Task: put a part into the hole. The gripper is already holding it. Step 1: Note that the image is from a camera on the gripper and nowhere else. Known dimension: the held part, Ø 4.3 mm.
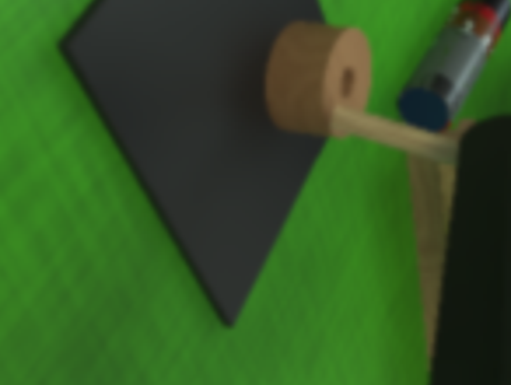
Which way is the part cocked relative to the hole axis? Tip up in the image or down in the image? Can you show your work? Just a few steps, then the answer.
Tip at [333, 115]
20 mm back along its center line: [444, 150]
If it were straight, that would be at [442, 131]
The difference has a component of 19.7 px down in the image
At about 5.92 px/mm, that's 19.7 / 5.92 = 3.3 mm
Its back end leans asin(3.3 / 20) = 9° that way, so its tip points up in the image
=> up
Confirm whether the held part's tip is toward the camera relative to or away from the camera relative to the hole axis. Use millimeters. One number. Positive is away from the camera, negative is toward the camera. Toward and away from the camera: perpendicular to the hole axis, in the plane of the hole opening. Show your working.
Tip at [333, 115], hole at [348, 82]
Gap along the axis ≈ 0.9 mm
Pushed straight in, it lands at [328, 115]
Its miss has a component of 14.8 px toward the camera
Scale that way ≈ 2.39 px/mm
Offset = 14.8 / 2.39 = 6.2 mm
=> -6.2
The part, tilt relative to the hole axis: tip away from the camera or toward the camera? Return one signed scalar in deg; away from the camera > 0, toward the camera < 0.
-19
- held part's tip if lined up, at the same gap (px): [353, 83]
